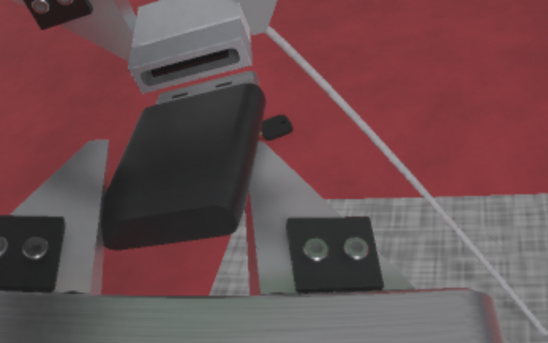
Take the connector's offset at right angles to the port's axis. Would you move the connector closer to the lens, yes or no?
No

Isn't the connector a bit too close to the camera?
Yes

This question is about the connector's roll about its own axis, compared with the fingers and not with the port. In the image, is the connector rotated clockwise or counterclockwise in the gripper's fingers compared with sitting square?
counterclockwise

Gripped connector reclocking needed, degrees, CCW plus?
-25°

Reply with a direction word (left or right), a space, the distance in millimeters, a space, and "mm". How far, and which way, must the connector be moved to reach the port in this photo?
left 5 mm

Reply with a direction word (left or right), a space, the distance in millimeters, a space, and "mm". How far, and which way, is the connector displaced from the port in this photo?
right 5 mm

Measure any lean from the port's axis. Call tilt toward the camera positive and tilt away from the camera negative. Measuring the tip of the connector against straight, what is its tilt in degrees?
-6°

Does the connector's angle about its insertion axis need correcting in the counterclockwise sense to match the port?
No.

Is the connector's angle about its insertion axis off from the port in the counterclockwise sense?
Yes.

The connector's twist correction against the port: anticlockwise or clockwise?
The twist correction is clockwise.

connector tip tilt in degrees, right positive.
10

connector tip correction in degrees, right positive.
-10
